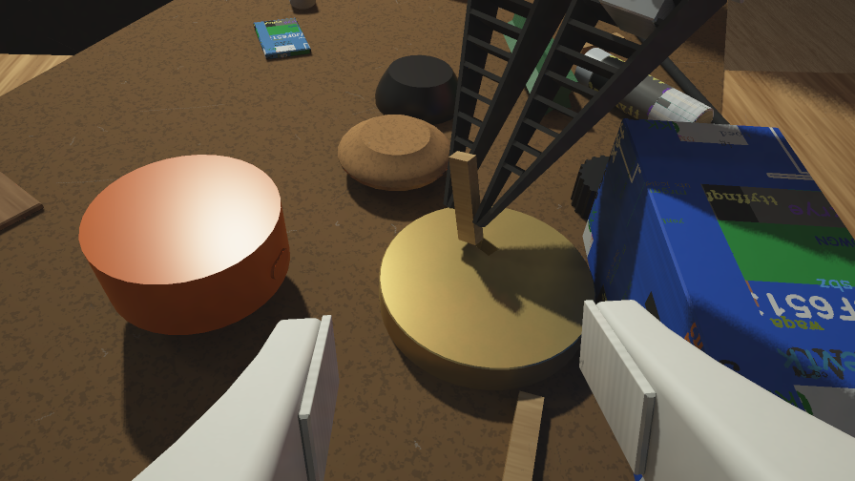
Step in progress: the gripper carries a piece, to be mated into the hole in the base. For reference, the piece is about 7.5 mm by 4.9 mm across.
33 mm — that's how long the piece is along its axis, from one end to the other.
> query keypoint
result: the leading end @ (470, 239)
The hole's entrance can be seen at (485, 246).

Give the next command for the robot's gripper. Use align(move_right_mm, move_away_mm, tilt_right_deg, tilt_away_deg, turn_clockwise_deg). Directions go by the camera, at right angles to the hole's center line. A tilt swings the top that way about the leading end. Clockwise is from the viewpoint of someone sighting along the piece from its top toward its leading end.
align(5.6, 1.0, 12, -9, 9)
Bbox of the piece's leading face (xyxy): [458, 232, 483, 245]
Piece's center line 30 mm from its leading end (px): (463, 163)
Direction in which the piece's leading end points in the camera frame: [0.13, 0.81, 0.57]
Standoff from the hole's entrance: 3.4 mm
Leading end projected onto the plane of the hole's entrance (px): (469, 245)
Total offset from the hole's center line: 5.7 mm
